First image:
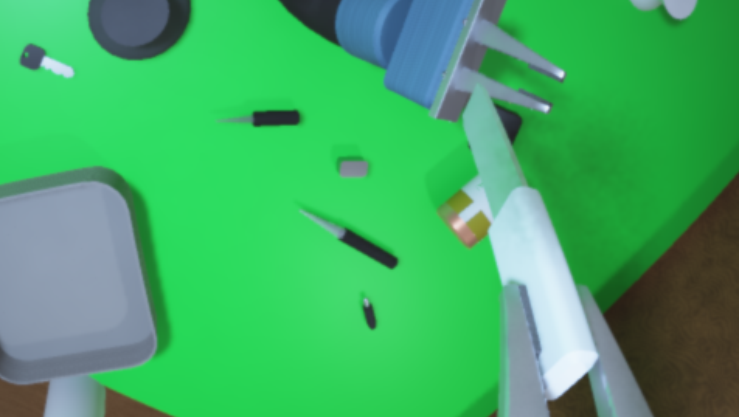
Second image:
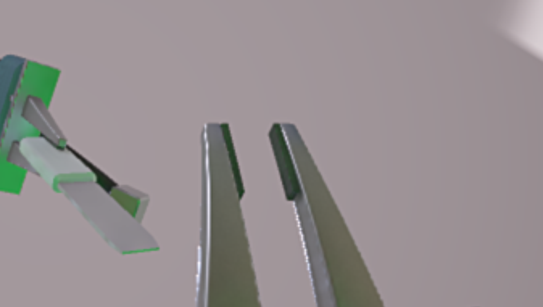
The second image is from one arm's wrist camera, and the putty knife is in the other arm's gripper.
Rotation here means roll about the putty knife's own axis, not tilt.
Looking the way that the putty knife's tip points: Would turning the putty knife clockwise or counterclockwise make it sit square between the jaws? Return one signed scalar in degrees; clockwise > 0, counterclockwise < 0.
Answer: -14.7
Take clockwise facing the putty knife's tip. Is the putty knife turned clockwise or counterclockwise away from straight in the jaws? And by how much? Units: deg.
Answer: Counterclockwise, 14.7 degrees
